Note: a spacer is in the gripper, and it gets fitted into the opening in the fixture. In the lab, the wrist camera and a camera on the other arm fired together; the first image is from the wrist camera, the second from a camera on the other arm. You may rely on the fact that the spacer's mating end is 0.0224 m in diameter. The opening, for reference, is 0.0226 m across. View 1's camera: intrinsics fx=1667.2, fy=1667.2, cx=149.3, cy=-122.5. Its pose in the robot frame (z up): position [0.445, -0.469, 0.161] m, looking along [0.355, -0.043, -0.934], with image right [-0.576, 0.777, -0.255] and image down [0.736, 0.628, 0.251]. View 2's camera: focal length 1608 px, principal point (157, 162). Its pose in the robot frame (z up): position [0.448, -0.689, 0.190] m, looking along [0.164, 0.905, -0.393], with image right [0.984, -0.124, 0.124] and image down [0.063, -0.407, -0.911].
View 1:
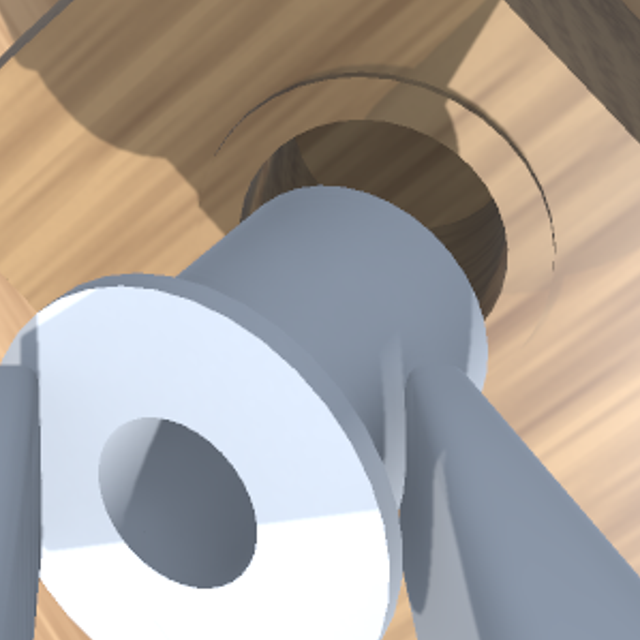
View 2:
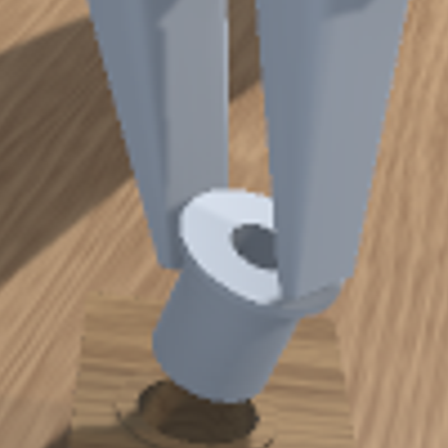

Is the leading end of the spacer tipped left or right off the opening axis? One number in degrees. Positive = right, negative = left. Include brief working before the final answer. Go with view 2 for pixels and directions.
Leading end at (209, 356)
20 mm back along its center line: (249, 276)
If it were straight, that would be at (225, 258)
The difference has a component of 26.1 px right
At about 5.72 px/mm, that's 26.1 / 5.72 = 4.6 mm
Its rear end leans asin(4.6 / 20) = 13° that way, so its leading end points left
=> -13
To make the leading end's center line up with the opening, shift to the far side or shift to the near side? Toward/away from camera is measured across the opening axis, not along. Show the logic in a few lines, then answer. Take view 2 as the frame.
View 2: leading end at (209, 356), opening at (197, 409)
View 1: leading end at (351, 320), opening at (370, 244)
Let g be the gap along the axis, d the offset away from view 2's camera, and s the offset to the right in view 2
s ≈ 0.6 mm
In view 2 it looks 9.8 mm out along the axis: 0.85 g + 0.52 d = 9.8
In view 1 it looks 0.2 mm across the axis (right is positive): 0.79 d - 0.61 s = 0.2
Solving: g = 11.1 mm, d = 0.7 mm
=> Near side
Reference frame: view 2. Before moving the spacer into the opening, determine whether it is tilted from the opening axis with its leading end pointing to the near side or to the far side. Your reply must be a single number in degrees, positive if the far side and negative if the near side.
11
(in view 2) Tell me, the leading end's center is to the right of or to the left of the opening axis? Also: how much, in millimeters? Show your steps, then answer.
Leading end at (209, 356), opening at (197, 409)
Gap along the axis ≈ 11.1 mm
Pushed straight in, it lands at (201, 408)
Its miss has a component of 3.5 px right
Scale that way ≈ 5.46 px/mm
Offset = 3.5 / 5.46 = 0.6 mm
=> 0.6 mm right
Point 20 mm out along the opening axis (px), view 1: (335, 369)
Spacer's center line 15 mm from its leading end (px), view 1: (261, 414)
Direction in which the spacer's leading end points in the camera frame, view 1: [0.53, -0.23, 0.82]
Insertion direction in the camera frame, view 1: [0.25, -0.25, 0.93]
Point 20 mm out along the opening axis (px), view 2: (212, 314)
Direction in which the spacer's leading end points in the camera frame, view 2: [-0.32, 0.77, 0.56]
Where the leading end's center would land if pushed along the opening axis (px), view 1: (370, 255)
